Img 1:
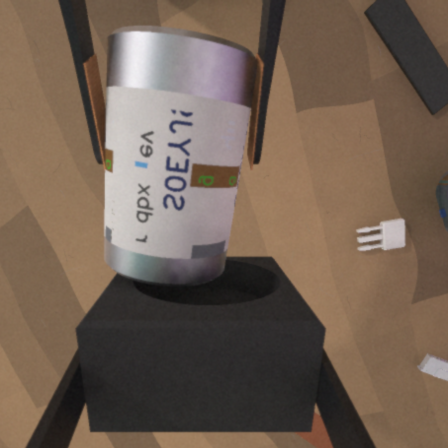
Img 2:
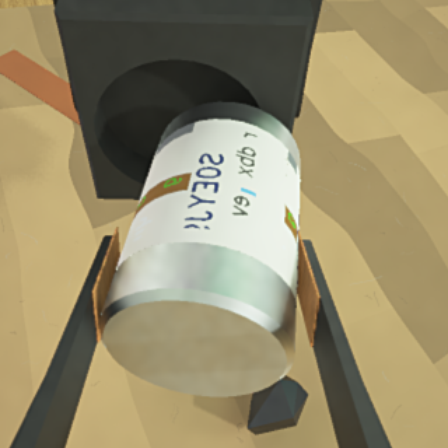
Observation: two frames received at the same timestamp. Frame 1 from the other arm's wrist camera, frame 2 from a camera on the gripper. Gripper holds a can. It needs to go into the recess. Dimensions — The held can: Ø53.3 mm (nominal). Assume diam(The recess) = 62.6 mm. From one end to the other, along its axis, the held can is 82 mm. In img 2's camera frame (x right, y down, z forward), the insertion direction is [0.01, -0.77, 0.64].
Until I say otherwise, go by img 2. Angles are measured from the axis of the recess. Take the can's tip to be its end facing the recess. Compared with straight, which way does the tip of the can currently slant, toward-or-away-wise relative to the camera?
Away from the camera
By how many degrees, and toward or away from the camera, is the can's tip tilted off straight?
3.7 degrees, away from the camera.
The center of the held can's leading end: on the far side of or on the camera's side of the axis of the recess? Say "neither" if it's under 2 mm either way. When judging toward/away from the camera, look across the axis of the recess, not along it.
Far side
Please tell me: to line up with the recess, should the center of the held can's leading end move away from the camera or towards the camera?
Towards
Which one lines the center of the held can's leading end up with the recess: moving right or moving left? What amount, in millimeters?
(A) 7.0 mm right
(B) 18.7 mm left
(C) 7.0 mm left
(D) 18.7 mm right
B
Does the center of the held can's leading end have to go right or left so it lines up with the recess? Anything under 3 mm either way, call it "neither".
Left
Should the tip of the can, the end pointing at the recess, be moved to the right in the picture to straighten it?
No
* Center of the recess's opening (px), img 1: [206, 277]
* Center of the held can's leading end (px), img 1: [165, 264]
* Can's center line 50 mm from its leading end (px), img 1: [175, 145]
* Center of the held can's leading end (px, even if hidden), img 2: [228, 159]
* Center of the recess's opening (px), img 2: [179, 134]
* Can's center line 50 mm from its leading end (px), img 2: [210, 261]
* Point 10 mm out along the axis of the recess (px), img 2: [178, 153]
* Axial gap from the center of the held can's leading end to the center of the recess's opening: 3.7 mm
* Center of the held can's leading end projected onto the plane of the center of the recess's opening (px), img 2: [228, 153]
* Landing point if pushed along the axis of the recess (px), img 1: [165, 271]
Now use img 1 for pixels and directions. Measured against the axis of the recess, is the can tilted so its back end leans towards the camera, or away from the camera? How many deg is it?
Towards, 4.2°
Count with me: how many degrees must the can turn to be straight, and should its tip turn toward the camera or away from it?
4.2 degrees, toward the camera.
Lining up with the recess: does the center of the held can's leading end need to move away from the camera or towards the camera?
Towards
